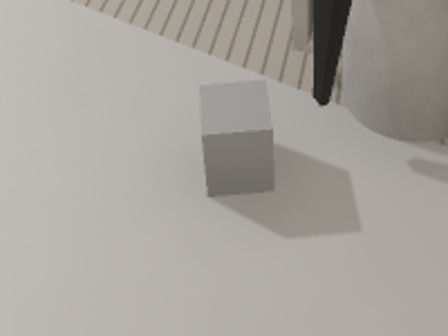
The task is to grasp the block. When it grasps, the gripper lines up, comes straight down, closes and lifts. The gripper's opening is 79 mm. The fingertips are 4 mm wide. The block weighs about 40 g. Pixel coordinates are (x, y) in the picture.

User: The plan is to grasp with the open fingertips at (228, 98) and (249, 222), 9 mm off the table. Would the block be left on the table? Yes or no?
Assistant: No
